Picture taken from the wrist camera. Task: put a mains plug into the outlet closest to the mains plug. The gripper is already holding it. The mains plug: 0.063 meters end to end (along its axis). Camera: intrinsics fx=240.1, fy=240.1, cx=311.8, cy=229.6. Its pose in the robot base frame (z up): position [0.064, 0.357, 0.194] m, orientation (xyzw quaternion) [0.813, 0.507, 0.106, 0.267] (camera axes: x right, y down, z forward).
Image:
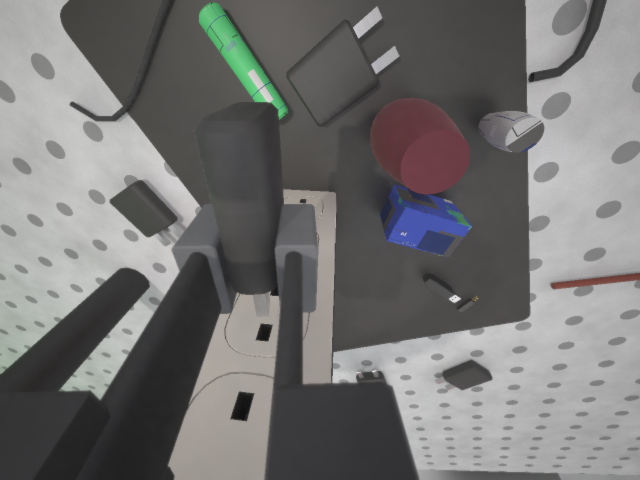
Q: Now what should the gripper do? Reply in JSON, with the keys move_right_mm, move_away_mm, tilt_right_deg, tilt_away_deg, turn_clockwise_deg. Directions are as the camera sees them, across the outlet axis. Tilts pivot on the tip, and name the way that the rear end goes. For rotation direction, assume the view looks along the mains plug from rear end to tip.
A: {"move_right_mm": 0.4, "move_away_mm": 0.2, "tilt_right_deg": 0, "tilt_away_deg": 0, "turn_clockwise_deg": 8}
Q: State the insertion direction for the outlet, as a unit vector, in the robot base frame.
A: [0.88, -0.48, 0.00]
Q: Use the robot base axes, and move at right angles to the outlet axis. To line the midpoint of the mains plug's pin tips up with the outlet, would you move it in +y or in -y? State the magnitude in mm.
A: +y, 0.3 mm
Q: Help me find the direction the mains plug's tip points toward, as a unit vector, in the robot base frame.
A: [0.88, -0.47, 0.00]
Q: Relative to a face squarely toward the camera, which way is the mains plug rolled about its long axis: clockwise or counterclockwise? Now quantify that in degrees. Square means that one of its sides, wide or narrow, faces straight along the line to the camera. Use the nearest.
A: Clockwise, 12°
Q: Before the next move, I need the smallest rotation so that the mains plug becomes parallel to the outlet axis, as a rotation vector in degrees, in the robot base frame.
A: [0, 0, 0]
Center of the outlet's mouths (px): (271, 309)
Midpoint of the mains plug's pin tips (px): (267, 287)
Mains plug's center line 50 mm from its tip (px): (251, 162)
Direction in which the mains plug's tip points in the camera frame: [-0.01, 0.84, 0.55]
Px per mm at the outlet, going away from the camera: 1.9
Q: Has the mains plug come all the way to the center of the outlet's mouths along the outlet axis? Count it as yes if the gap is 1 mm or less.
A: No
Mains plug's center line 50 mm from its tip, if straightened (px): (251, 162)
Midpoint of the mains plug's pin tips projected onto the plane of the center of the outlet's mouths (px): (270, 309)
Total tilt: 0°
